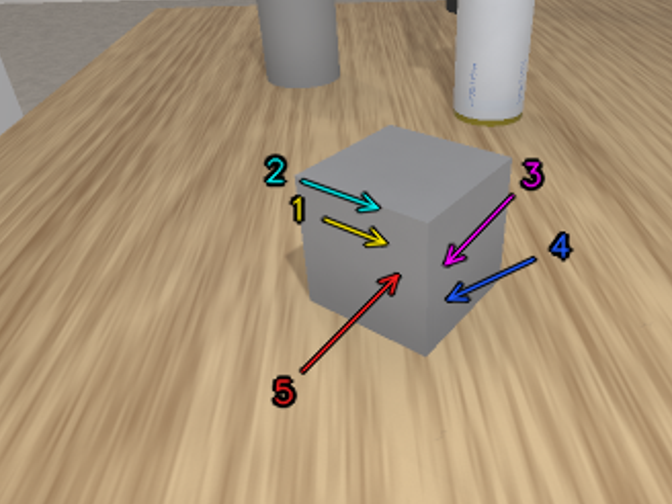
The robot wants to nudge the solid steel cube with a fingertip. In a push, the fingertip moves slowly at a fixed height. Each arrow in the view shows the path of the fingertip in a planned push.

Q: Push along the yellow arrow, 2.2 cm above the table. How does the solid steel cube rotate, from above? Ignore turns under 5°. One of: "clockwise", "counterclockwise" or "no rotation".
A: no rotation
